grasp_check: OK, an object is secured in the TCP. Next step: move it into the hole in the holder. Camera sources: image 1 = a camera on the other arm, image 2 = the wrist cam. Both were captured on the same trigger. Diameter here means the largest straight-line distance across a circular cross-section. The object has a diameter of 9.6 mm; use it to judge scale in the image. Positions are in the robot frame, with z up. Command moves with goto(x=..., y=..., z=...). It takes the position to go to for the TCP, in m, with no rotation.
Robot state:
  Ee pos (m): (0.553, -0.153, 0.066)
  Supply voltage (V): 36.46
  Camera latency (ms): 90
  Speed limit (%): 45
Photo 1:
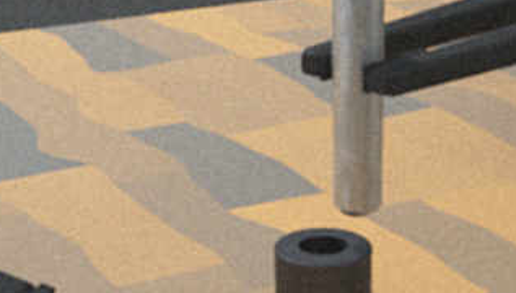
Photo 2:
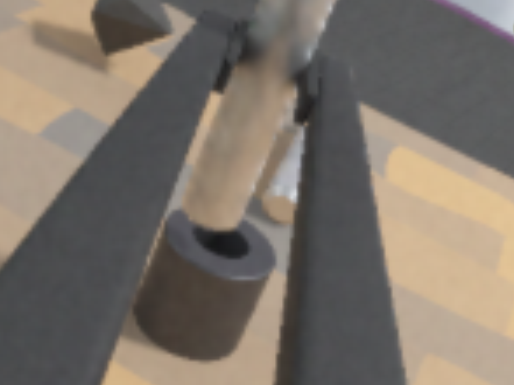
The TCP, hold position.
goto(x=0.553, y=-0.153, z=0.066)

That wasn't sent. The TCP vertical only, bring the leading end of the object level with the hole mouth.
goto(x=0.553, y=-0.153, z=0.060)
